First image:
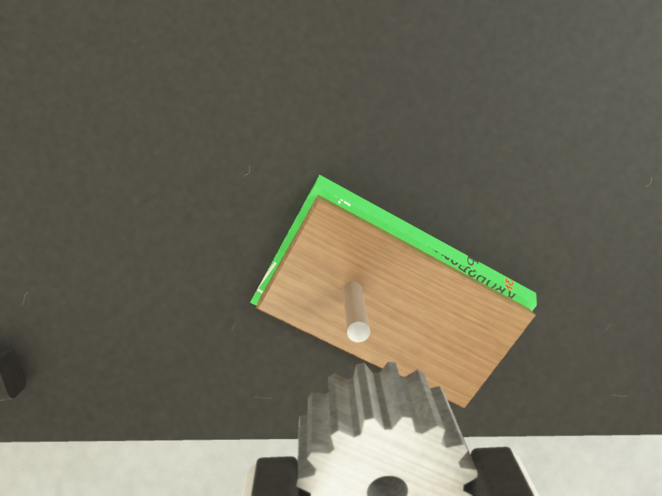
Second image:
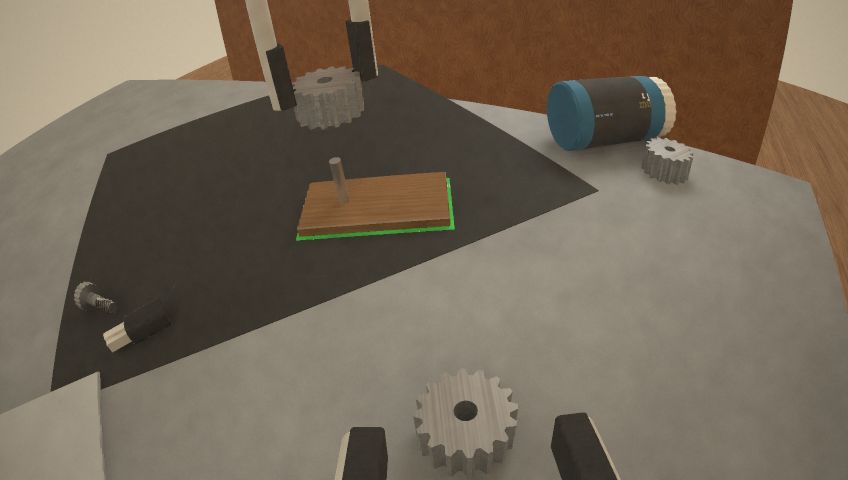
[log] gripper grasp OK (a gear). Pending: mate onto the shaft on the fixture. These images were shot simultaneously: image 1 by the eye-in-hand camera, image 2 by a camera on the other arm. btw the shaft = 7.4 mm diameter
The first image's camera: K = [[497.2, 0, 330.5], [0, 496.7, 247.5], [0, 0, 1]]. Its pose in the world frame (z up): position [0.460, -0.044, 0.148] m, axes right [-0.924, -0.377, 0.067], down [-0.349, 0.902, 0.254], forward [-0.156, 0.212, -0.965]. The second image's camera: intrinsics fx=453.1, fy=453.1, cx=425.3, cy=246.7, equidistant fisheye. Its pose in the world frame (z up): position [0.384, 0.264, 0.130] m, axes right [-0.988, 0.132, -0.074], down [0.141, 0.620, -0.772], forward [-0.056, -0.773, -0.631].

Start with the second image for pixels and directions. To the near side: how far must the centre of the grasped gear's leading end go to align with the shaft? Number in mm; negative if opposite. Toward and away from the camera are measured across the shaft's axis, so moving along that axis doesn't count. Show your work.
The second image: leading end at [330, 112], shaft at [334, 160]
The first image: leading end at [376, 427], shaft at [358, 332]
Let g be the gap along the axis, d the offset away from the second image's camera, and s the offset to the right in the second image
s ≈ 3.7 mm
In the second image it looks 27.7 mm out along the axis: 0.85 g + 0.53 d = 27.7
In the first image it looks 24.6 mm out along the axis: 0.49 g - 0.8 d + 0.34 s = 24.6
Solving: g = 36.7 mm, d = -6.7 mm
Final answer: -6.7
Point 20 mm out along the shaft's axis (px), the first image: [363, 366]
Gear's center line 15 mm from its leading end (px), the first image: [384, 472]
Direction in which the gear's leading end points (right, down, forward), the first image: [-0.04, -0.34, 0.94]
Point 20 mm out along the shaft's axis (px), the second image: [328, 133]
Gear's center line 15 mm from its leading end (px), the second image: [326, 88]
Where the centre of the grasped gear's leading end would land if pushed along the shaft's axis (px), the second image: [341, 164]
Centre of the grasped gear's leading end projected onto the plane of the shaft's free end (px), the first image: [364, 351]
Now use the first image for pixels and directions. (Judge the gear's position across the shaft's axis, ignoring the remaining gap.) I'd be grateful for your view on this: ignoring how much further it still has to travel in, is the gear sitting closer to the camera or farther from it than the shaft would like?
farther
